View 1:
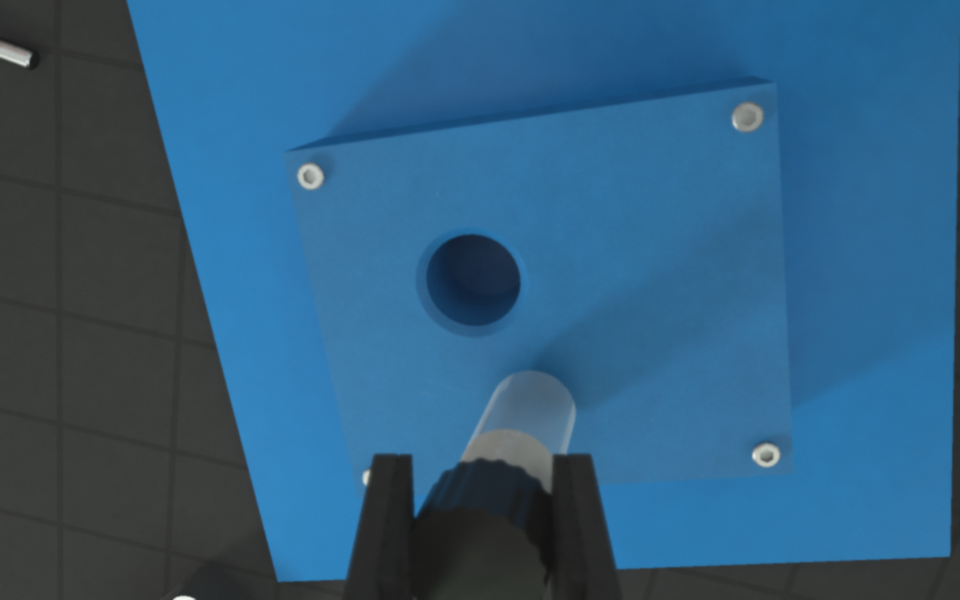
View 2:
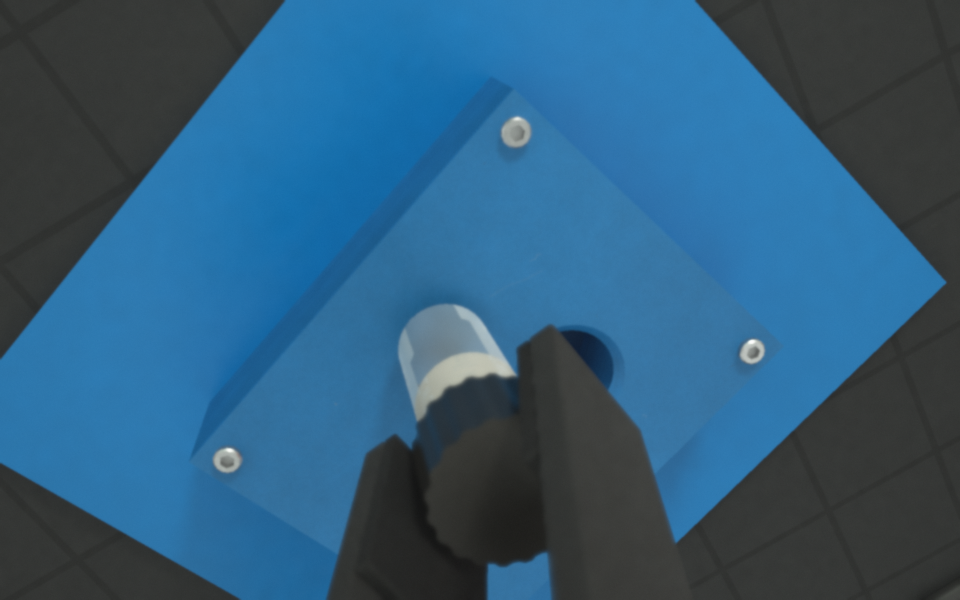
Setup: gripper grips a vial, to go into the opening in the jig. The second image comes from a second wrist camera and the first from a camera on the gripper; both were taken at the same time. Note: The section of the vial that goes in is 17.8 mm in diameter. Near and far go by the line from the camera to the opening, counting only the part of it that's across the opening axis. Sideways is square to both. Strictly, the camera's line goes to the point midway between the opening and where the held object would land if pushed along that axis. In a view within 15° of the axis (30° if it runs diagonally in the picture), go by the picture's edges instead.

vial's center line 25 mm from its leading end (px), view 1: x=511, y=466

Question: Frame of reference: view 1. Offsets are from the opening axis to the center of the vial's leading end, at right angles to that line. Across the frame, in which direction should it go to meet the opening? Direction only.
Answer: left
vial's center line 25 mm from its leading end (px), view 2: x=466, y=397
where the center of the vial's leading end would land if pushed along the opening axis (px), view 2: x=441, y=337
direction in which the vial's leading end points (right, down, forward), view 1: [0.22, -0.32, 0.92]
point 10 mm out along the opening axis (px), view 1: x=463, y=297

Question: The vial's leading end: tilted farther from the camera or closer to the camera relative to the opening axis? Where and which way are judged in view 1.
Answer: closer

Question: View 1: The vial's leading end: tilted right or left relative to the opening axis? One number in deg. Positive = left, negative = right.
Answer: -4

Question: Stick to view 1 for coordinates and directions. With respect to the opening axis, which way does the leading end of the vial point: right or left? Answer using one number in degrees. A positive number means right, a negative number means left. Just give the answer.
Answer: 4
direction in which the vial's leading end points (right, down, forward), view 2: [-0.20, -0.30, 0.93]
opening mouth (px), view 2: x=569, y=378
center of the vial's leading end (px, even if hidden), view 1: x=533, y=407
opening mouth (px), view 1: x=471, y=283
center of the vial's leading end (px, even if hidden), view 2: x=443, y=346
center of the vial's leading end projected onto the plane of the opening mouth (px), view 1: x=535, y=398

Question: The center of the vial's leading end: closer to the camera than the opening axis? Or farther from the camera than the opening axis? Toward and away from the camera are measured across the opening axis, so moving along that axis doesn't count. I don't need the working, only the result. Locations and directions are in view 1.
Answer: farther

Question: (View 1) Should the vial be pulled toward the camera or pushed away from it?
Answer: pulled

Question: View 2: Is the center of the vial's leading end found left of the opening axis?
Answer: yes

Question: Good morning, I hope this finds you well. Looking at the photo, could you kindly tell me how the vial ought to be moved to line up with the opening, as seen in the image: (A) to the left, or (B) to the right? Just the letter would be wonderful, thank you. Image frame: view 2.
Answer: B

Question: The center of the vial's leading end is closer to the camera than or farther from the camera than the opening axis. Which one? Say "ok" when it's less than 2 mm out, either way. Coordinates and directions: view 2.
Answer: closer

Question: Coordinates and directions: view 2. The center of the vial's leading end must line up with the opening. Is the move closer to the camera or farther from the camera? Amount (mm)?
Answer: 20.2 mm farther
